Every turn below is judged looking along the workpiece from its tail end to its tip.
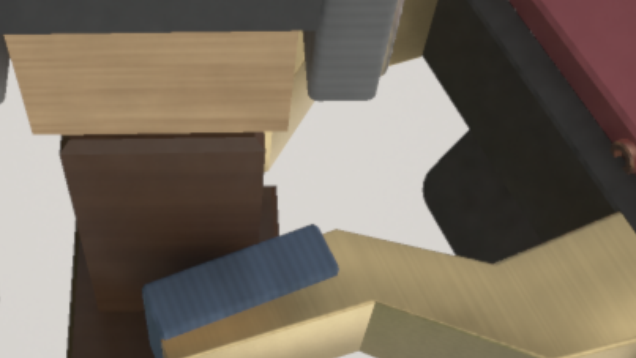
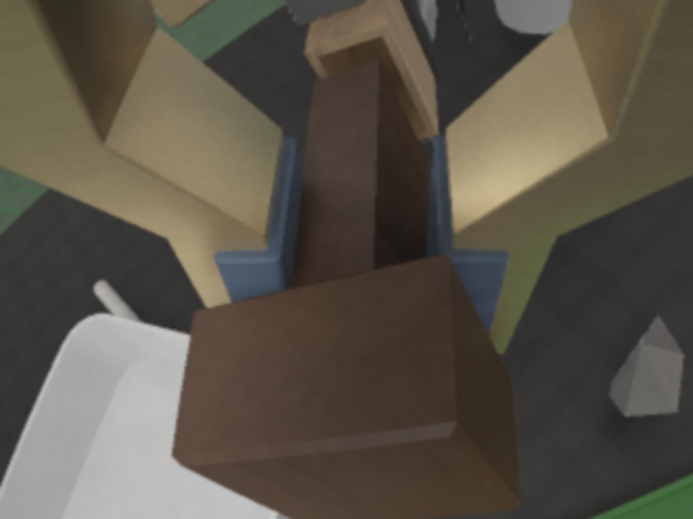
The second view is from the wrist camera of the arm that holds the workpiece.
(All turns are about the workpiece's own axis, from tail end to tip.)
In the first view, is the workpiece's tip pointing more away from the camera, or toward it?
Toward
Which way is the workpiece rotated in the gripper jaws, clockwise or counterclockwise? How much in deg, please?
Counterclockwise, 21 deg
